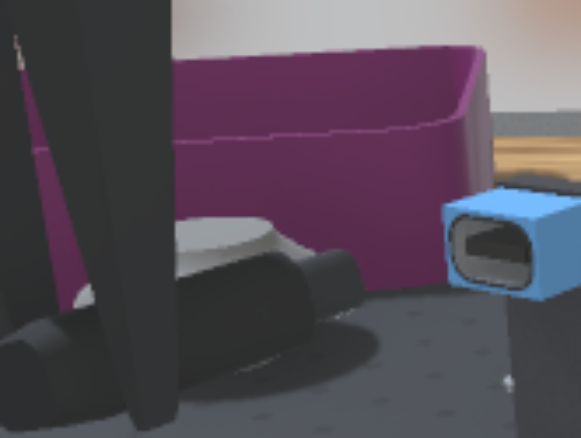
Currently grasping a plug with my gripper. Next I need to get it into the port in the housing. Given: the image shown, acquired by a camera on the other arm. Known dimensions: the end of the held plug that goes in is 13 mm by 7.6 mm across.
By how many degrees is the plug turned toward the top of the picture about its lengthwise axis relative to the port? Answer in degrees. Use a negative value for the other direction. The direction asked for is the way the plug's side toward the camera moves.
17
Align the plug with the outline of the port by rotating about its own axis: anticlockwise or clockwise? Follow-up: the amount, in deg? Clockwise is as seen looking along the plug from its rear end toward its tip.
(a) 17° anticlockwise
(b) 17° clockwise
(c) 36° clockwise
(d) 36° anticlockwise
b
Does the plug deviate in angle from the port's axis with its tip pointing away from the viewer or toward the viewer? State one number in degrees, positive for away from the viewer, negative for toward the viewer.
0
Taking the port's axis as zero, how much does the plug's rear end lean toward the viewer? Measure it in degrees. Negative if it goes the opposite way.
0
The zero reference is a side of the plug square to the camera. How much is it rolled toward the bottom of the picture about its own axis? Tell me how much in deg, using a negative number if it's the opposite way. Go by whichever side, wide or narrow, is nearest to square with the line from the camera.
3
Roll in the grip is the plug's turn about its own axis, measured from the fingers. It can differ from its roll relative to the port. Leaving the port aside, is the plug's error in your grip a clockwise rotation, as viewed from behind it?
No
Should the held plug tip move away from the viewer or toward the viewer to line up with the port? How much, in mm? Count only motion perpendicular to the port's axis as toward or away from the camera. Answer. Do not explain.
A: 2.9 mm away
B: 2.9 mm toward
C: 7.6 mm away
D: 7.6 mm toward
D
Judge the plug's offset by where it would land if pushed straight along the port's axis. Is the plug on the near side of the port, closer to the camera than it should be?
No
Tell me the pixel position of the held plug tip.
(329, 283)
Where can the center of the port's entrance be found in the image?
(490, 252)
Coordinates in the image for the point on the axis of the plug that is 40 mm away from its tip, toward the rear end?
(30, 382)
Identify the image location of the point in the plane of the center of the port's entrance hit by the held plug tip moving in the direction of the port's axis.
(445, 244)
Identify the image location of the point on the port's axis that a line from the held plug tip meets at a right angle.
(375, 292)
